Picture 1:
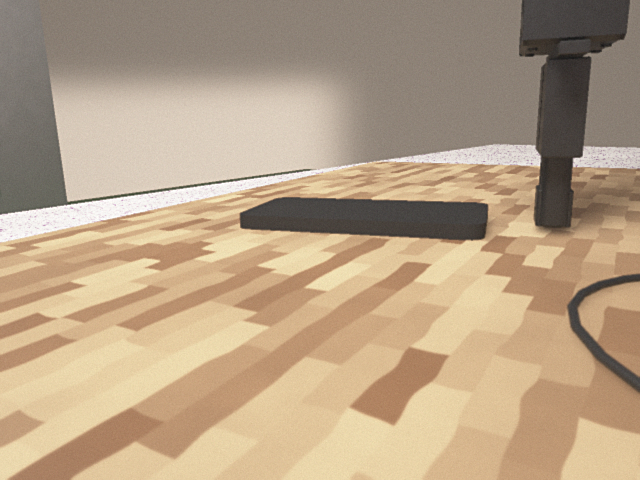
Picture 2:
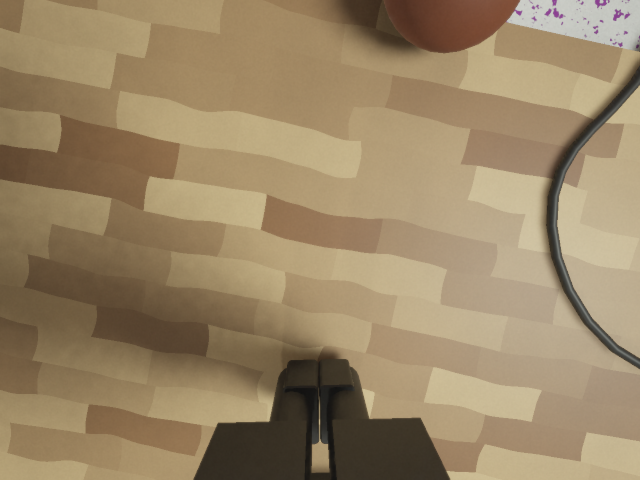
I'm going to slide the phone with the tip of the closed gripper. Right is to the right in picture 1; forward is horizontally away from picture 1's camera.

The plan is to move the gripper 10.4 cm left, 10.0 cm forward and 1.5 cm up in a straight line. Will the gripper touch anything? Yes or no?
Yes
